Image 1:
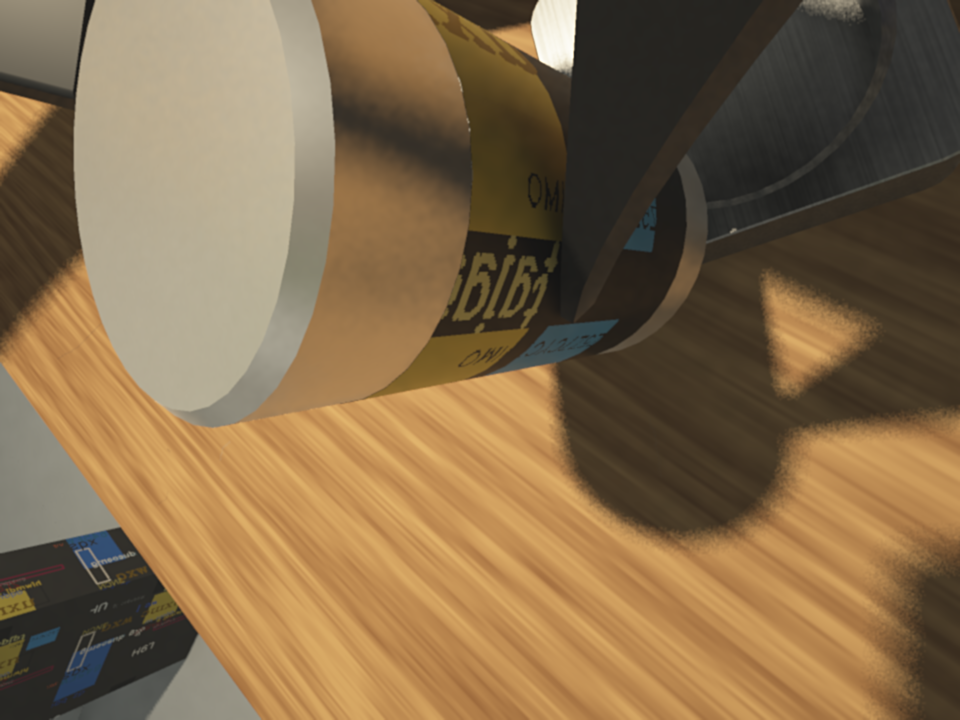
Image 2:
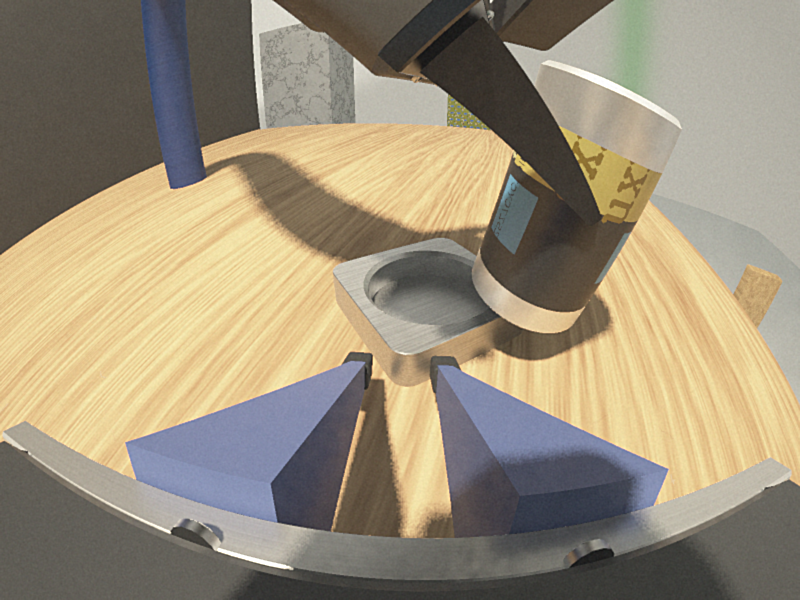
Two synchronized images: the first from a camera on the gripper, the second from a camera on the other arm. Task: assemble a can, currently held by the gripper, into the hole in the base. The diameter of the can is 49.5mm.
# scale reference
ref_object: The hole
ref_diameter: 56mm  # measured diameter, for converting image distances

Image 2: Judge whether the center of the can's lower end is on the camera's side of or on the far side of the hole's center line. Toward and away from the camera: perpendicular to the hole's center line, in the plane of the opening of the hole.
camera's side
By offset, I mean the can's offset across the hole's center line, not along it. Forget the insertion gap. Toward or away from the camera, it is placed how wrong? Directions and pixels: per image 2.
Too much toward the camera
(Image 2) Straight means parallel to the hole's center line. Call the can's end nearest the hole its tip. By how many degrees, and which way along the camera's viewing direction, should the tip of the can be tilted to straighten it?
5.0° toward the camera
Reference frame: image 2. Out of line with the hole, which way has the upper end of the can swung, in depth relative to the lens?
Toward the lens
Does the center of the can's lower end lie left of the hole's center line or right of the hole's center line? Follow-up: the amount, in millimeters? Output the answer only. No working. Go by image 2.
41.8 mm right
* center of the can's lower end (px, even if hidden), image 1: (592, 237)
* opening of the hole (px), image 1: (715, 61)
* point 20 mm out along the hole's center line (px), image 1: (700, 6)
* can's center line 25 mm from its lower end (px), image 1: (526, 228)
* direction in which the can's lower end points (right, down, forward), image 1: [0.63, -0.10, 0.77]
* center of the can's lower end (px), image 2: (525, 291)
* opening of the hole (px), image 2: (430, 281)
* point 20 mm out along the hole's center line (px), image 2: (432, 241)
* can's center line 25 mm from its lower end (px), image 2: (549, 243)
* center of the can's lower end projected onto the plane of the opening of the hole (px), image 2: (522, 300)
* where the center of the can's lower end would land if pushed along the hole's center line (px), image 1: (599, 242)
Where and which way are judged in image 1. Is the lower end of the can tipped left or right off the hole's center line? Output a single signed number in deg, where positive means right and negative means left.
9.8
